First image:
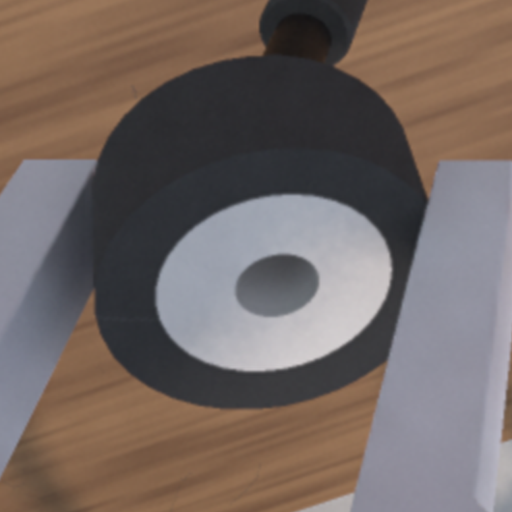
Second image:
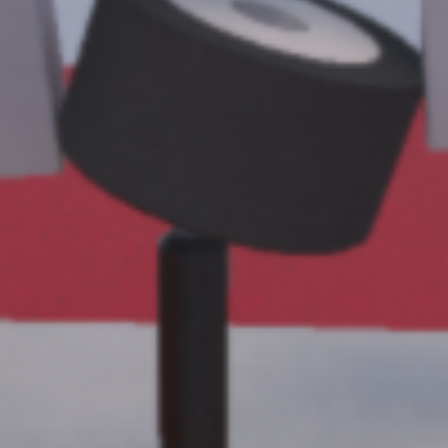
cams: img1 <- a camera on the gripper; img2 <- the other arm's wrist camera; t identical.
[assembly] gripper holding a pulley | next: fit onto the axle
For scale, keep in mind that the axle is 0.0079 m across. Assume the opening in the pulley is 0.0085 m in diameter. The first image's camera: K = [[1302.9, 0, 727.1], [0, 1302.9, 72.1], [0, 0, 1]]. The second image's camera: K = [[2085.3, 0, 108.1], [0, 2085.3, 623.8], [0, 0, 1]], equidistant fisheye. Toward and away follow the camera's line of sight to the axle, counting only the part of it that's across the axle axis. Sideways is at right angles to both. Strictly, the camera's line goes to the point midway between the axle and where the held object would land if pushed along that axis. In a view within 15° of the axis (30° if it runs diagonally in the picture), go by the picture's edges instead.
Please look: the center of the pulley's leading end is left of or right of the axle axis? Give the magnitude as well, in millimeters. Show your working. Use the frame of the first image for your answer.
Leading end at (258,181), axle at (250,155)
Gap along the axis ≈ 5.4 mm
Pushed straight on, it lands at (269,156)
Its miss has a component of 17.4 px right
Scale that way ≈ 8.66 px/mm
Offset = 17.4 / 8.66 = 2.0 mm
=> 2.0 mm right
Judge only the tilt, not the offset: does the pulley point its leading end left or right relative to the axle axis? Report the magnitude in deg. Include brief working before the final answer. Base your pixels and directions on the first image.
Leading end at (258,181)
10 mm back along its center line: (268,232)
If it were straight, that would be at (237,231)
The difference has a component of 28.8 px right
At about 9.39 px/mm, that's 28.8 / 9.39 = 3.1 mm
Its tail end leans asin(3.1 / 10) = 18° that way, so its leading end points left
=> 18° left
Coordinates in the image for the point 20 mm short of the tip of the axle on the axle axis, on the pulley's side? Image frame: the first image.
(205,255)
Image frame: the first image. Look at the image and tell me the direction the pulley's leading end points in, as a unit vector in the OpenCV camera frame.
[-0.38, -0.51, 0.77]
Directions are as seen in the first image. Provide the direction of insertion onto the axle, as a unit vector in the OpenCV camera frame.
[-0.08, -0.48, 0.87]
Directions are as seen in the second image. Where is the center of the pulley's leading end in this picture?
(212,182)
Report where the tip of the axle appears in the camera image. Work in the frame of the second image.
(192,230)
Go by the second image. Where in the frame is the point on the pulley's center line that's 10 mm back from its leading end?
(241,96)
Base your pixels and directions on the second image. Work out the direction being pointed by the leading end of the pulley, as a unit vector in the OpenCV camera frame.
[-0.28, 0.81, 0.52]
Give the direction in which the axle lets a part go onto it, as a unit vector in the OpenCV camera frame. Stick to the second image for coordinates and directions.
[0.02, 0.90, 0.44]
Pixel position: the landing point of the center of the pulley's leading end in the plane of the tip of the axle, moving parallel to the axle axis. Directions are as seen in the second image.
(212,231)
